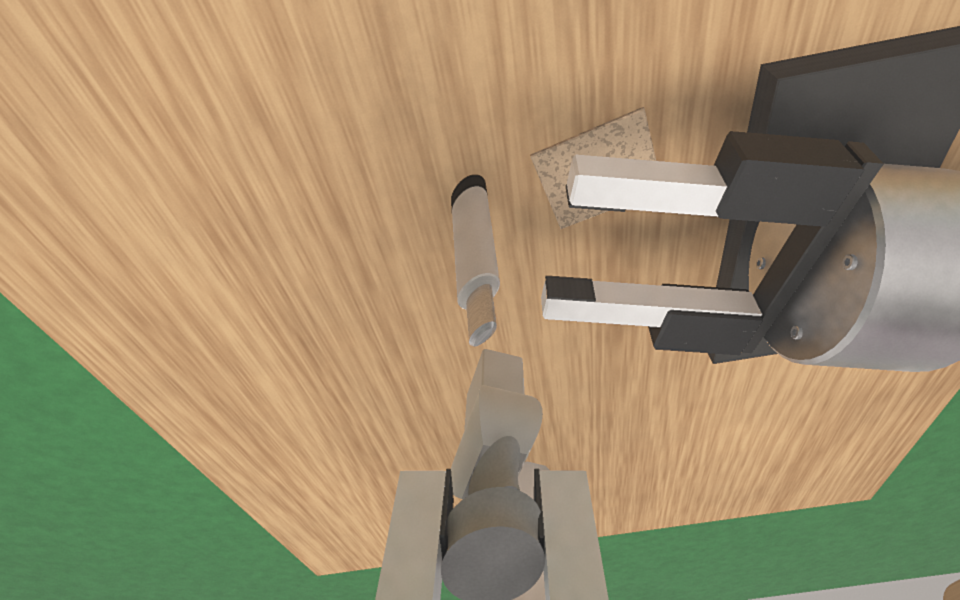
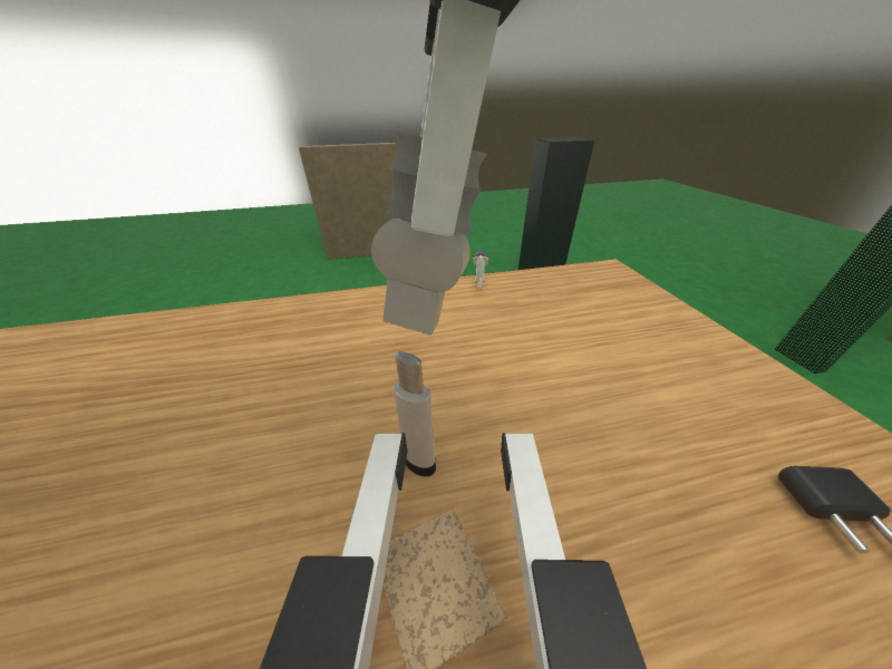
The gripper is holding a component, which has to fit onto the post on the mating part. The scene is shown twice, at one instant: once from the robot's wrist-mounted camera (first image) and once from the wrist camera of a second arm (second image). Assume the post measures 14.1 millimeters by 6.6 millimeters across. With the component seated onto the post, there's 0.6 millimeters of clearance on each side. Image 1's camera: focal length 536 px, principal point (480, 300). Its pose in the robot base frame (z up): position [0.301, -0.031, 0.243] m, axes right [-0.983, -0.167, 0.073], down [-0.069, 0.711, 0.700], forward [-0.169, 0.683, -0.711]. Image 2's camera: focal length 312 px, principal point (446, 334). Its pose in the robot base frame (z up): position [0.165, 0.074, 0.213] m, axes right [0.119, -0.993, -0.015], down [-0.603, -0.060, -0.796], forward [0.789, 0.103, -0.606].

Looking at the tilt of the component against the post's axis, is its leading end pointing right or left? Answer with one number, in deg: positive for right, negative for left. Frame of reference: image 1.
5
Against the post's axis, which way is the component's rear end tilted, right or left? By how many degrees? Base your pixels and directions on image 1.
Left, 5°
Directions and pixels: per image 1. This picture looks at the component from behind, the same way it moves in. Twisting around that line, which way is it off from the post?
Counterclockwise.
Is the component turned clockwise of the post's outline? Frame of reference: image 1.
No.
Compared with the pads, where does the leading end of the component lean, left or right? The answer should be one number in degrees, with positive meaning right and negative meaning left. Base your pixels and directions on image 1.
0
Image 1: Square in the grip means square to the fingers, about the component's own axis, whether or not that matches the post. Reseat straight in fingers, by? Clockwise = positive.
-18°
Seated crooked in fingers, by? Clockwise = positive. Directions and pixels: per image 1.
+18°
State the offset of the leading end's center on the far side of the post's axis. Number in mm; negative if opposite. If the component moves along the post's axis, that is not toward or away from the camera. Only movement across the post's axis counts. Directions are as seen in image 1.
-3
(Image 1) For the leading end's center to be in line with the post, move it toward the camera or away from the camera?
Away
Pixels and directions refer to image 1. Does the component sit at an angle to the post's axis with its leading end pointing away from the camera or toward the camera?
Away
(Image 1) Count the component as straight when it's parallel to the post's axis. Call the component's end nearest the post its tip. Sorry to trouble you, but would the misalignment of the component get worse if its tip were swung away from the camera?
Yes
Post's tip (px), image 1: (483, 337)
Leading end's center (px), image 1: (494, 377)
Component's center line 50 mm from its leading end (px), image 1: (492, 514)
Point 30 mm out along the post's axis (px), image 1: (490, 411)
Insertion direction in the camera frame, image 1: [-0.07, -0.70, 0.71]
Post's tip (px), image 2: (407, 355)
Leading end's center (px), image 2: (411, 321)
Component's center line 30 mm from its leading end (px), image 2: (423, 249)
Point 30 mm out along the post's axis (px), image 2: (400, 297)
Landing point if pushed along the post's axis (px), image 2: (415, 358)
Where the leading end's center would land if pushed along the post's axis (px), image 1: (488, 330)
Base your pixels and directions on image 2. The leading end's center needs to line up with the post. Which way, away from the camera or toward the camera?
Away
